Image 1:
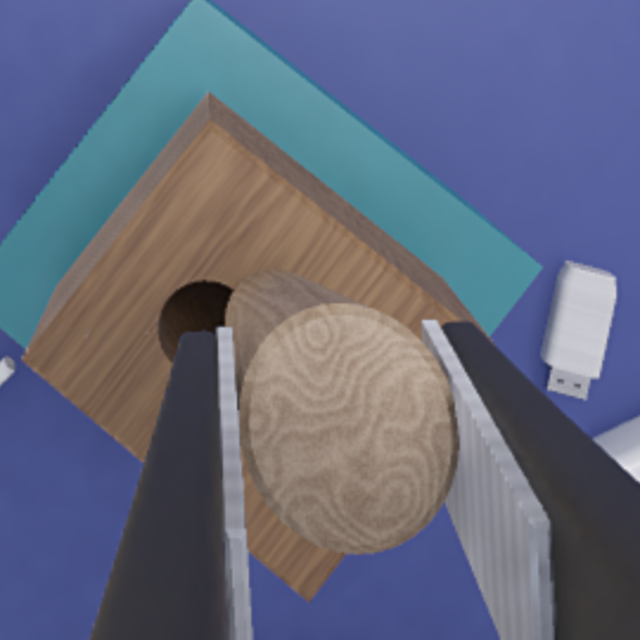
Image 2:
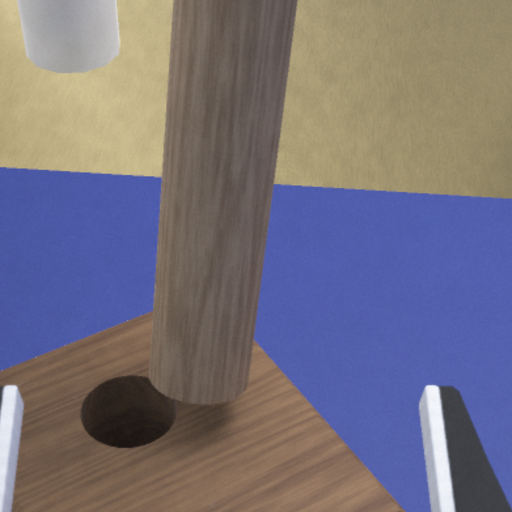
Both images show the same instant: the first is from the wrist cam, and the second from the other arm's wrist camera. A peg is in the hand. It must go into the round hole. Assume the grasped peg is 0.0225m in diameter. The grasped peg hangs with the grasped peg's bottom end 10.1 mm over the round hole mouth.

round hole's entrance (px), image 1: (206, 329)
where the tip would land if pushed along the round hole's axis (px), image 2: (199, 410)
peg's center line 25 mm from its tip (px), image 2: (208, 281)
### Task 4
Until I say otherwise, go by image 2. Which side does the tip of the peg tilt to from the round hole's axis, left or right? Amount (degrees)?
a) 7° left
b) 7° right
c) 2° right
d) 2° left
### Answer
a
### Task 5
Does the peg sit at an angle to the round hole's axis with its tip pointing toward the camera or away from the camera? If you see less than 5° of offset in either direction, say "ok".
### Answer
toward
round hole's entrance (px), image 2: (128, 410)
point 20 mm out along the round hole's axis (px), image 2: (121, 350)
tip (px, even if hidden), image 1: (275, 323)
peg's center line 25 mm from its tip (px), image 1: (285, 336)
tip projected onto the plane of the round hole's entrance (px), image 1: (272, 305)
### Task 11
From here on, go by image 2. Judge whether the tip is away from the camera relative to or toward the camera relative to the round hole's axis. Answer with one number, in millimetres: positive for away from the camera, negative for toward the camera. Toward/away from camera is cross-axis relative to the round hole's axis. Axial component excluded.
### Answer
-1.7
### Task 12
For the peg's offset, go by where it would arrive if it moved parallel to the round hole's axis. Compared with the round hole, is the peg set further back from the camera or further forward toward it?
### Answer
Further forward
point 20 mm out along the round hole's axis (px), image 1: (206, 370)
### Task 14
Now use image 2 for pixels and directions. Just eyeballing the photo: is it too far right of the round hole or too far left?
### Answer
It's too far right.
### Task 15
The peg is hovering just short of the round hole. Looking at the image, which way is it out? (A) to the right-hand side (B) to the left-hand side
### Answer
A
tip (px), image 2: (198, 381)
